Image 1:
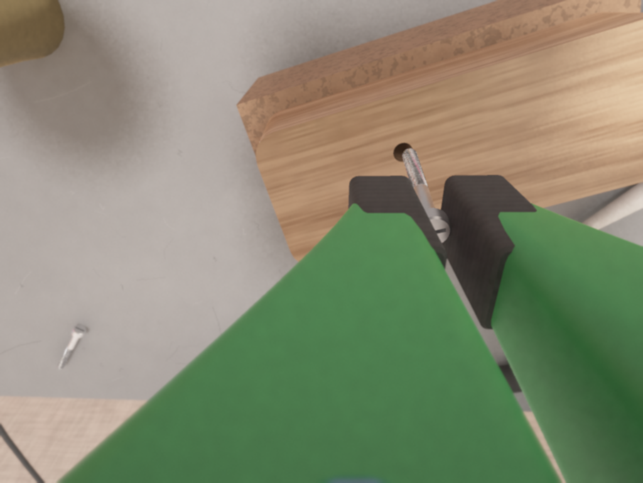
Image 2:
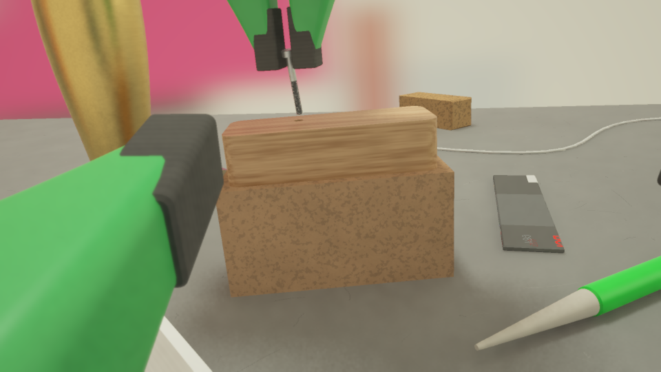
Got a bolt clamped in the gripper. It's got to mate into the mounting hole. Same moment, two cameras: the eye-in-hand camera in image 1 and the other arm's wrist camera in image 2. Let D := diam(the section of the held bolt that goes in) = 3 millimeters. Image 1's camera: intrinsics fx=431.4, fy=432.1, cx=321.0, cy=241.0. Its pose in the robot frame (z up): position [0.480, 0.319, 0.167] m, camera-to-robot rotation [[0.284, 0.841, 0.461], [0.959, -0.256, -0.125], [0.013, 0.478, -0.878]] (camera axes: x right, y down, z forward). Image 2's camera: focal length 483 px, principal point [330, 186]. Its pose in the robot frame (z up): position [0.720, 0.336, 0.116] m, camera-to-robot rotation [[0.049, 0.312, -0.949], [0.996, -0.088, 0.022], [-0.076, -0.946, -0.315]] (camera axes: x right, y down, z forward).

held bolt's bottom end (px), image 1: [409, 154]
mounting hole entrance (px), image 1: [403, 152]
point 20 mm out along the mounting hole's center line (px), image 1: [423, 187]
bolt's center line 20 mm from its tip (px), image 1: [425, 206]
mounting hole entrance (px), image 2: [298, 120]
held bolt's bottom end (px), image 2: [299, 113]
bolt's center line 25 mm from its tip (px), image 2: [288, 55]
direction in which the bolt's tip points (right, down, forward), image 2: [0.15, 0.89, 0.43]
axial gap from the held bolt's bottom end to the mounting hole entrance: 2.7 mm
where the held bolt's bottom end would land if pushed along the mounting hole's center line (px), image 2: [300, 120]
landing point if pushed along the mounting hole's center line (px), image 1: [407, 150]

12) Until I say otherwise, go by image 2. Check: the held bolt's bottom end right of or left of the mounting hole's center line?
right

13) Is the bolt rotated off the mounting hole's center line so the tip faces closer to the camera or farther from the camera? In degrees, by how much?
farther, 7°

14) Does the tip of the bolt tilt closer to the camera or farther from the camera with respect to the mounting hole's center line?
farther

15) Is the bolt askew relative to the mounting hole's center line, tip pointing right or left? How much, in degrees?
right, 5°

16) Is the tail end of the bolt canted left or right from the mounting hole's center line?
left
